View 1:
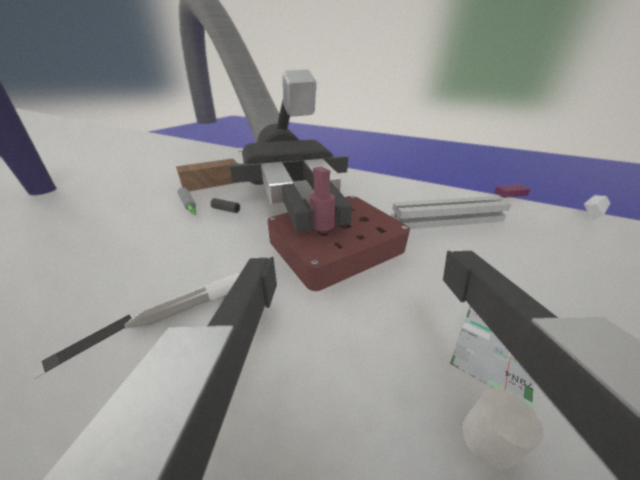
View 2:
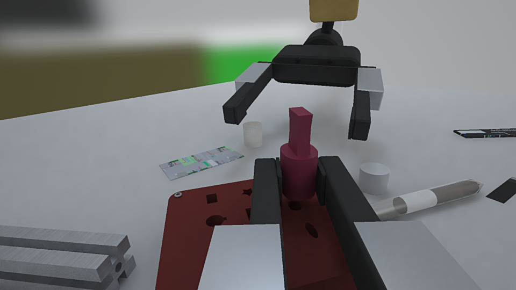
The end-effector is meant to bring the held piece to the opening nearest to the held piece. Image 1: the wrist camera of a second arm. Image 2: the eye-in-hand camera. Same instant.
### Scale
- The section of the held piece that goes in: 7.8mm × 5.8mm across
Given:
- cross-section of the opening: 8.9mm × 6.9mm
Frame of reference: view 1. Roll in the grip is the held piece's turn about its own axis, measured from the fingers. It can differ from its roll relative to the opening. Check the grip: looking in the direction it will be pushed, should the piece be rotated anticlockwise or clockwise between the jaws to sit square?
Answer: It should be rotated clockwise between the jaws.

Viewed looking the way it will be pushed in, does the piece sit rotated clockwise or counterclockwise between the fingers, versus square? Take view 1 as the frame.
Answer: counterclockwise

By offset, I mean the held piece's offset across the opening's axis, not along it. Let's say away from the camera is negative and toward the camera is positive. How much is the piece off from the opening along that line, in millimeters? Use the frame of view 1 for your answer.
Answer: +2.3 mm

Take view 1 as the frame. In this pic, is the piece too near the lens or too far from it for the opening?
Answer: Too near

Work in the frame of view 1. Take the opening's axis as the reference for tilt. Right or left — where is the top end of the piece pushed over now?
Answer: It is pushed over to the left.

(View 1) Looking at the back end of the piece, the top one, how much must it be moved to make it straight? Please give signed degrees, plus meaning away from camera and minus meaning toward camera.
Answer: -3°

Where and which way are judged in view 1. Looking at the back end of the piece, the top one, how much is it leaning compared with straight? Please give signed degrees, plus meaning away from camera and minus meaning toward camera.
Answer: +3°
